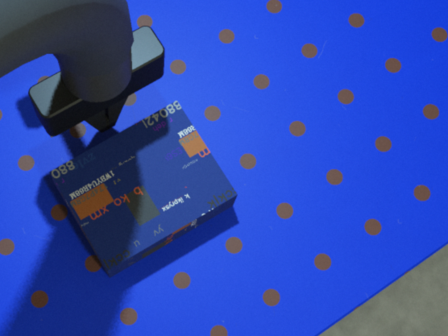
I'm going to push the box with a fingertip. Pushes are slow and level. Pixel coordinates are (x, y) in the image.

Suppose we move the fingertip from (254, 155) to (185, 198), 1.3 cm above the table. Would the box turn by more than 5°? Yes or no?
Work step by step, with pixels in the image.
In the image, it goes mostly left.
The center of mass is at (143, 189).
The push's line passes below the center of mass.
Pushing left, below the center of mass, turns it clockwise.
Answer: Yes
